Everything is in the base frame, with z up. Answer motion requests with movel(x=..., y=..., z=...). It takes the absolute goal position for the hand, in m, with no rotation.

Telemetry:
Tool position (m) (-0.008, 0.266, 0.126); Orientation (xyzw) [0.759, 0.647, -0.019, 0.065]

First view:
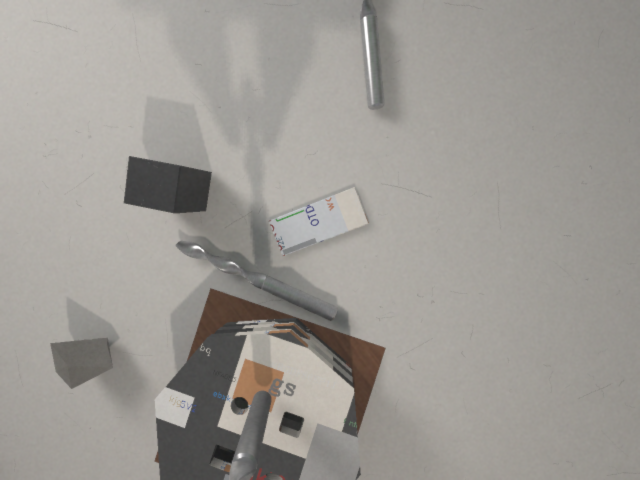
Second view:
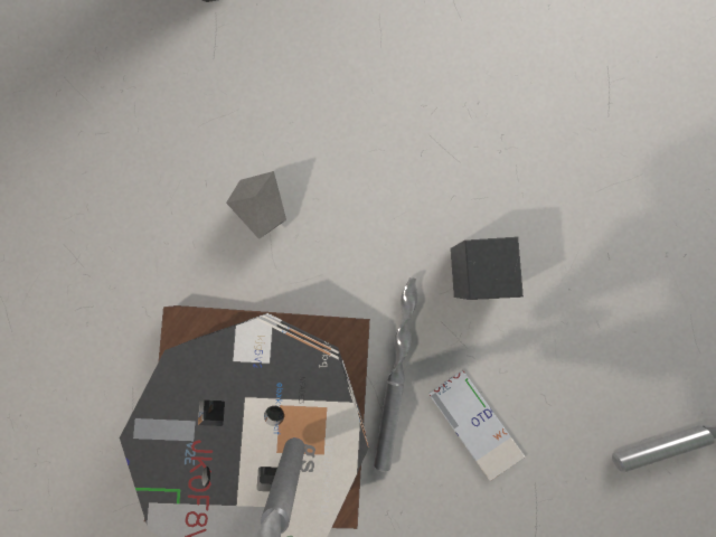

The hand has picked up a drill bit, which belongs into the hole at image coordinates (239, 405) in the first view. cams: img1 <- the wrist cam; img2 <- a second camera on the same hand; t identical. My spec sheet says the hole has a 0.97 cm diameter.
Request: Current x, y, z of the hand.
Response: (-0.008, 0.266, 0.126)
